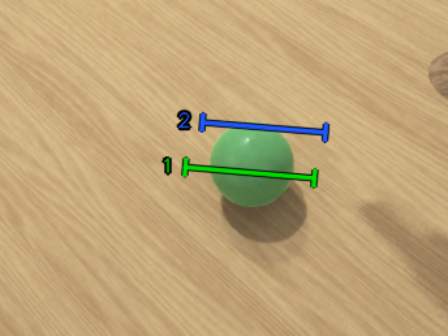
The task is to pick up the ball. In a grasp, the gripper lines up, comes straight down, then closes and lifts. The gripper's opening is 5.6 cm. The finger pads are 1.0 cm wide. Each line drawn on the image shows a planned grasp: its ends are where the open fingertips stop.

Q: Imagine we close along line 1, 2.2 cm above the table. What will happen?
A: It's held firmly, and lifts cleanly.
